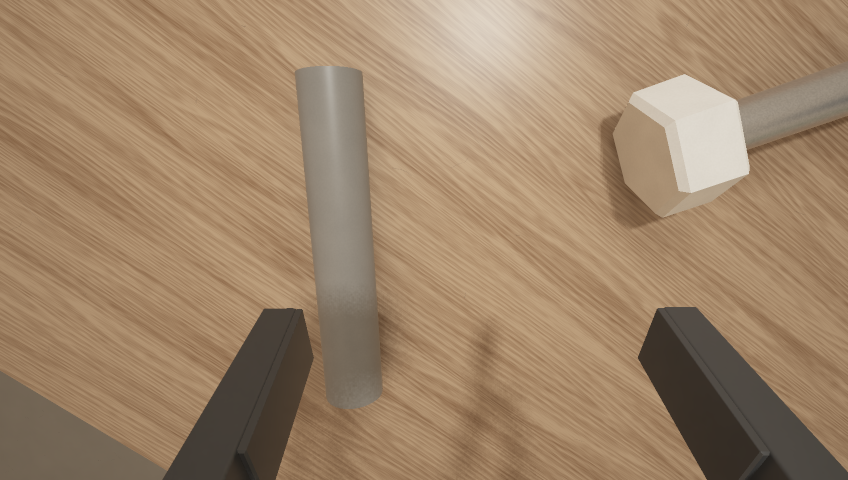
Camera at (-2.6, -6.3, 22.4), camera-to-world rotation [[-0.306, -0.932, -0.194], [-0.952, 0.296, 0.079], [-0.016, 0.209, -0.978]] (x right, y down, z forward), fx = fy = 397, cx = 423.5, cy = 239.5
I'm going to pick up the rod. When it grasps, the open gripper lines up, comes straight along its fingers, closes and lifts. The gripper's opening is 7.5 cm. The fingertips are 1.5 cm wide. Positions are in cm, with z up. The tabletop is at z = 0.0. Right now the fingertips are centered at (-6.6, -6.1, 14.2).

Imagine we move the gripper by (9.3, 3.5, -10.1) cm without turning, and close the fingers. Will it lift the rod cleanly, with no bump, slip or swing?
No

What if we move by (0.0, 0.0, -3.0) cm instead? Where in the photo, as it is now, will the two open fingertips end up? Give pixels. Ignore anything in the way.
(339, 291) and (592, 290)

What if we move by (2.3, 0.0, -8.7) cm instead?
(350, 196) and (526, 194)

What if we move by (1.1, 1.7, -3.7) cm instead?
(280, 266) and (519, 264)

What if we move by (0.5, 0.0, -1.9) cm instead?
(323, 288) and (605, 287)

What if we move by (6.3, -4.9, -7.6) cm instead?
(432, 56) and (637, 54)

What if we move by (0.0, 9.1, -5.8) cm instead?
(135, 333) and (329, 332)

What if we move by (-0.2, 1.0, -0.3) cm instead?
(276, 348) and (596, 348)
